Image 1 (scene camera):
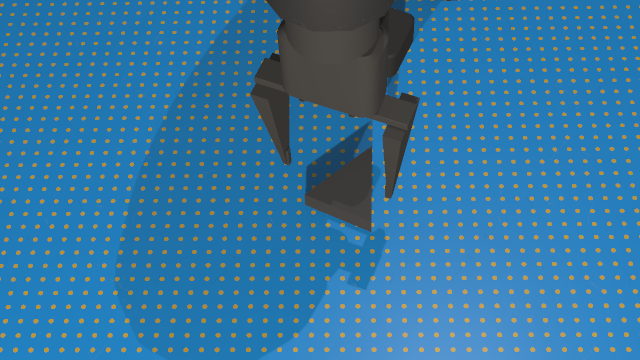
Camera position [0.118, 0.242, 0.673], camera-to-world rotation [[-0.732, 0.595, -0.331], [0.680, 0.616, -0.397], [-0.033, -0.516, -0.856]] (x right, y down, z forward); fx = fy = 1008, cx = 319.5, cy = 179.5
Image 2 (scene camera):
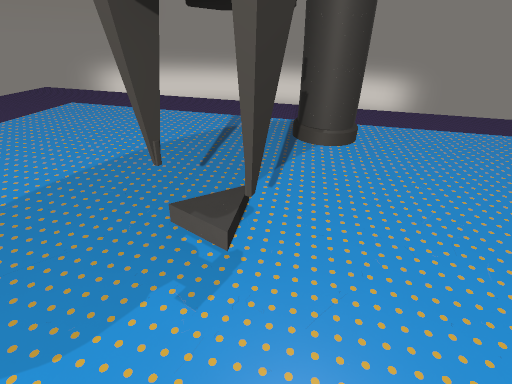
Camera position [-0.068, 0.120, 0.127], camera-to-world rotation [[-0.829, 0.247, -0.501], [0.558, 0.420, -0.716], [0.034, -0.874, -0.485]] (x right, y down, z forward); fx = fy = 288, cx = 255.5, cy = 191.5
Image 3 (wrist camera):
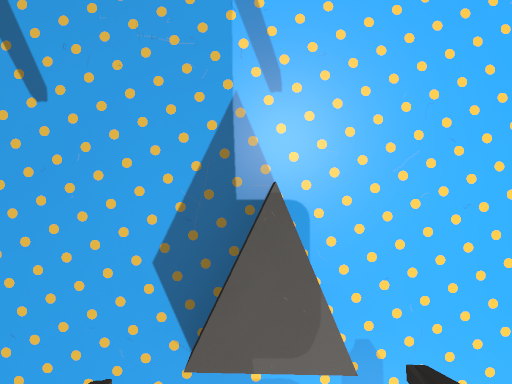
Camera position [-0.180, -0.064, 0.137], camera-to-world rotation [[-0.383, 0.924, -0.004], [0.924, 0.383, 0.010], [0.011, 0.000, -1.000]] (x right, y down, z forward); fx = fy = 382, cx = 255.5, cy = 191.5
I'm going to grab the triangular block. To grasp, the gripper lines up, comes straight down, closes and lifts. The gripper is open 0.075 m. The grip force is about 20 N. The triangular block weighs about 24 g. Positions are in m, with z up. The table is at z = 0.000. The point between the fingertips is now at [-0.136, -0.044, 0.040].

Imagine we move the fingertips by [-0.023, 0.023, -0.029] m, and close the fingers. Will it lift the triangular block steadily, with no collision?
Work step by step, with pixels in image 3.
Open fingertips: [235, 303] and [460, 293]
Their height above the table: 0.011 m
Way in: a finger hits the triangular block at [230, 313].
Answer: No.

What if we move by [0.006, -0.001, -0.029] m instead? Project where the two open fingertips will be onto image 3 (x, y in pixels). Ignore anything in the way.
[134, 358] and [360, 347]

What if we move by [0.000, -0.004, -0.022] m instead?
[126, 345] and [365, 334]

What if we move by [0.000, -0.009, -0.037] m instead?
[127, 323] and [340, 313]
